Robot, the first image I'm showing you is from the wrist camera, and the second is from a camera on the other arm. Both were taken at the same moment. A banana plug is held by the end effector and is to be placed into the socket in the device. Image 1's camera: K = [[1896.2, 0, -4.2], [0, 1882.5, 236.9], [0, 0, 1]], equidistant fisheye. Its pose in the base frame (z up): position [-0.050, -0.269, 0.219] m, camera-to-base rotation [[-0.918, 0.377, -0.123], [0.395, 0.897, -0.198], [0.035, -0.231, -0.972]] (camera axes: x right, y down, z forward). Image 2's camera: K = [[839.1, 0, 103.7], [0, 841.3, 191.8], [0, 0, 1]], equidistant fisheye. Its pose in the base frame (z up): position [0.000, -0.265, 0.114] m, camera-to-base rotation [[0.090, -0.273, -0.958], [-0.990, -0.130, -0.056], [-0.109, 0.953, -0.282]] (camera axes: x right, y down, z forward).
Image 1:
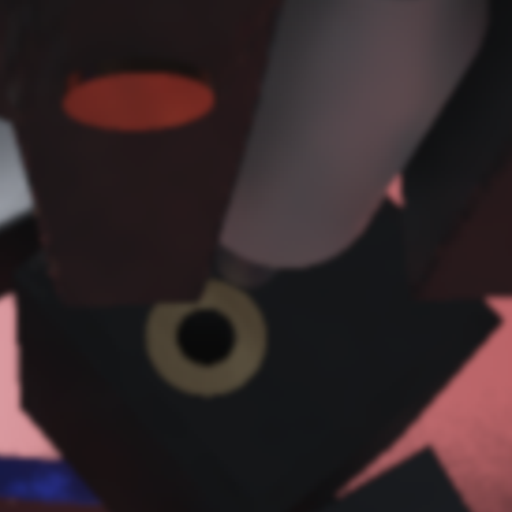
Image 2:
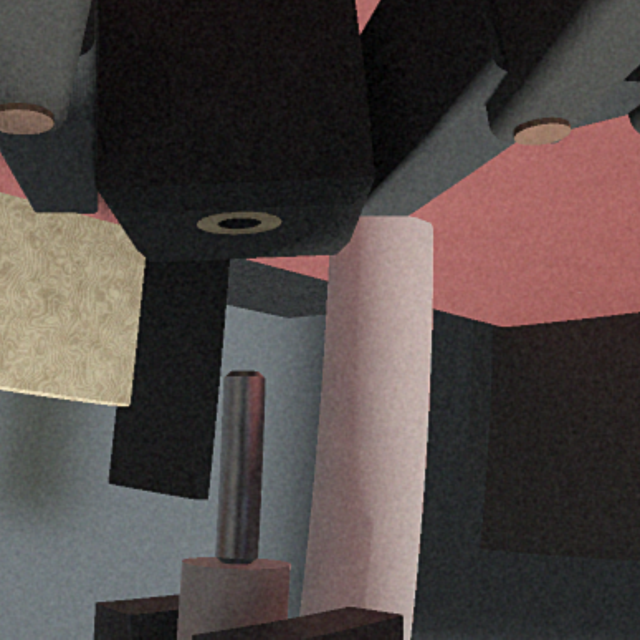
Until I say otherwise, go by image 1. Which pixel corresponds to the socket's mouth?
[206, 337]
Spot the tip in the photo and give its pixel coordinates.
[246, 258]
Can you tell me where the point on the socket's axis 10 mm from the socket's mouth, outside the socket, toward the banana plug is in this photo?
[219, 296]
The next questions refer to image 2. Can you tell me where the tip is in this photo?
[244, 372]
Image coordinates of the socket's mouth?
[239, 223]
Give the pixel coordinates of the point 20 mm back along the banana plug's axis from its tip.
[235, 583]
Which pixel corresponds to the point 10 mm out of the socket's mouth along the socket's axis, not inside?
[242, 327]
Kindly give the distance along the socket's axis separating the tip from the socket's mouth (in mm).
14 mm
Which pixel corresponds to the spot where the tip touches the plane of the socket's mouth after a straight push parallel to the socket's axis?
[241, 227]
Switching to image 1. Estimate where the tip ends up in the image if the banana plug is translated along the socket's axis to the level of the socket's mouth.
[224, 318]
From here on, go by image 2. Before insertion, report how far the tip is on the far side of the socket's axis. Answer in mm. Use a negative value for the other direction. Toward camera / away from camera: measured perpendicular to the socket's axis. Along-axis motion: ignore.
2
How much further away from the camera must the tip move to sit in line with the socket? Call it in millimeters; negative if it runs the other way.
-2
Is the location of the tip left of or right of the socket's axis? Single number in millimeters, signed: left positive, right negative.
0
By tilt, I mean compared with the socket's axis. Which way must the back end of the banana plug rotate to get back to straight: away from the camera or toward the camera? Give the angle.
Away from the camera, 2°
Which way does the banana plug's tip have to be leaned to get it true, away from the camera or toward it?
Toward
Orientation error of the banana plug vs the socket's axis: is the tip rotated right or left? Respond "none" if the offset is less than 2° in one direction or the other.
Right
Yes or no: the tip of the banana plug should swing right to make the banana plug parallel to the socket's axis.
No
